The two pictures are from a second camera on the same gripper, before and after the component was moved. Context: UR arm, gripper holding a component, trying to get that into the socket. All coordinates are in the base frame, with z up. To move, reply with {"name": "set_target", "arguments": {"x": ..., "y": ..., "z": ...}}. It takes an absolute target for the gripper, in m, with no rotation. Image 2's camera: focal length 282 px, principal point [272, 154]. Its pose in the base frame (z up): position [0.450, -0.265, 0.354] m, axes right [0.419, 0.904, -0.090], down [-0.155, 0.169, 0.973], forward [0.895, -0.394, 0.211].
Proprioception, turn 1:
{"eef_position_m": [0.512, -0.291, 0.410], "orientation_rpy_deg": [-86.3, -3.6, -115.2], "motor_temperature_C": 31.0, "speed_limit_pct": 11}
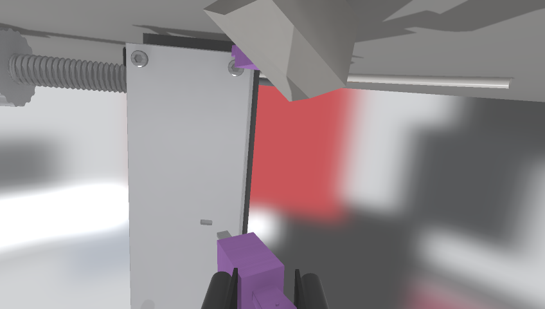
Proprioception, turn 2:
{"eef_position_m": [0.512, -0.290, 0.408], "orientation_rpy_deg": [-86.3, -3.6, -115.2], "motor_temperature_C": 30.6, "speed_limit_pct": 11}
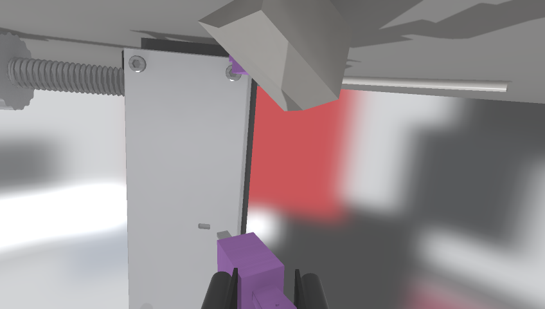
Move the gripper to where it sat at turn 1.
{"name": "set_target", "arguments": {"x": 0.512, "y": -0.291, "z": 0.410}}
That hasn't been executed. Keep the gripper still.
{"name": "set_target", "arguments": {"x": 0.512, "y": -0.290, "z": 0.408}}
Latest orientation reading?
[-86.3, -3.6, -115.2]
